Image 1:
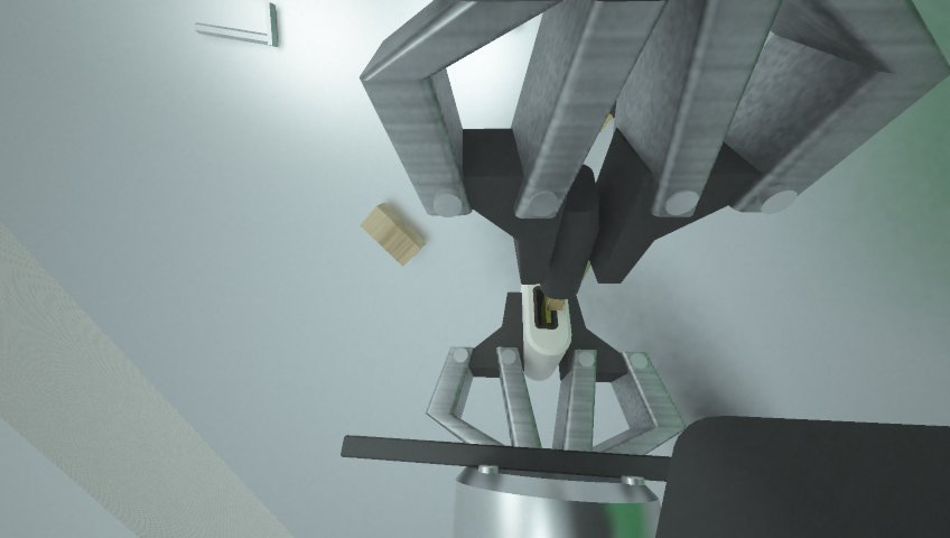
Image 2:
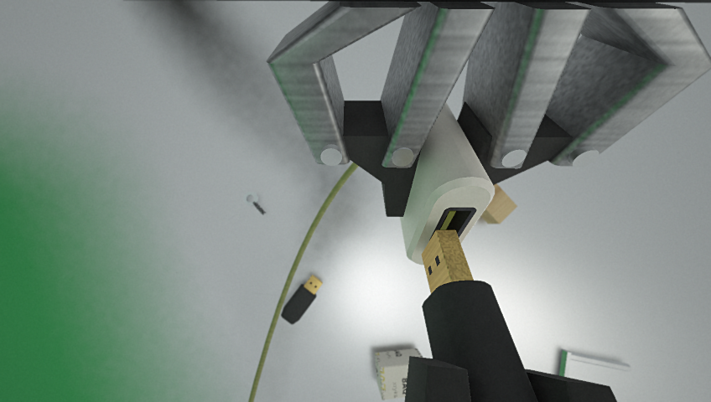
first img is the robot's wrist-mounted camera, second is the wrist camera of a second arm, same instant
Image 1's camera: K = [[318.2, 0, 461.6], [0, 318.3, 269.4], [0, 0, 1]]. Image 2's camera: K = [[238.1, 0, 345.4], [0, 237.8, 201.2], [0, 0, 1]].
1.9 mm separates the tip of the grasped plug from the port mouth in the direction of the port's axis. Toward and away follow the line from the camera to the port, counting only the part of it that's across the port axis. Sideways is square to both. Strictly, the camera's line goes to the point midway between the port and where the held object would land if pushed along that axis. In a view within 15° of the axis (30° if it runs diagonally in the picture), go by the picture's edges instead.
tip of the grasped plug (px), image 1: [553, 293]
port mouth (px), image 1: [545, 306]
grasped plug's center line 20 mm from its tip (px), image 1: [561, 254]
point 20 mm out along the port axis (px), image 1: [554, 274]
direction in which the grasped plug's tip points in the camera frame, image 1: [0.14, 0.55, 0.82]
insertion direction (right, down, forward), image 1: [0.11, 0.51, 0.85]
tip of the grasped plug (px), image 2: [436, 242]
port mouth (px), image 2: [450, 227]
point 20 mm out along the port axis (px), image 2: [483, 321]
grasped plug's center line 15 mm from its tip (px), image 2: [456, 310]
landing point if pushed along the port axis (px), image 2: [435, 236]
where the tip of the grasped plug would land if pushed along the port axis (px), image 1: [552, 295]
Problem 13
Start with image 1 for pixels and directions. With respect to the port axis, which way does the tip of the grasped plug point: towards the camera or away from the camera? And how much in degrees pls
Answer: 2 deg towards
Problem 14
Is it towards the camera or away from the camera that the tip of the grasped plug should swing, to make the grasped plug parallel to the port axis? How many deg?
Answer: 2 deg away
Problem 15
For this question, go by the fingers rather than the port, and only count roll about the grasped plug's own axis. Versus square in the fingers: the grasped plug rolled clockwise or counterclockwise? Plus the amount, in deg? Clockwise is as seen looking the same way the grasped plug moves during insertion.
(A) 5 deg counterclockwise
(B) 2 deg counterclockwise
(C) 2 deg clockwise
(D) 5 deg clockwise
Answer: D
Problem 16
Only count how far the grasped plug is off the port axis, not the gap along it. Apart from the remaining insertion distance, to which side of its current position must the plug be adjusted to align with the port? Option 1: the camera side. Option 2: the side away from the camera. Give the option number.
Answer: 1
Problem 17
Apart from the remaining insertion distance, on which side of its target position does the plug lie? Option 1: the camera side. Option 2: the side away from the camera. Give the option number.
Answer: 2
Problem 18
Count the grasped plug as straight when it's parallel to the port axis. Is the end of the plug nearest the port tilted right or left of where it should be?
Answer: right
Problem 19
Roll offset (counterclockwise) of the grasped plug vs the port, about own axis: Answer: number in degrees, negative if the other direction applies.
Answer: -1
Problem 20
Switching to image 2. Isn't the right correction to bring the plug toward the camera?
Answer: Yes
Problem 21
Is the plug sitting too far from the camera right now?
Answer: Yes
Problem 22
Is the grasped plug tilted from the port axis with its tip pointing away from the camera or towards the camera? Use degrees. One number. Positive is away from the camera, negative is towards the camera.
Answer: -3
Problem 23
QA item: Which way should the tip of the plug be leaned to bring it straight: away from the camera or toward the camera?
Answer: The tip should be leaned 3° away from the camera.
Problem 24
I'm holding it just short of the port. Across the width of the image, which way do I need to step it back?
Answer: To the right.
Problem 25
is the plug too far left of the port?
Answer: yes
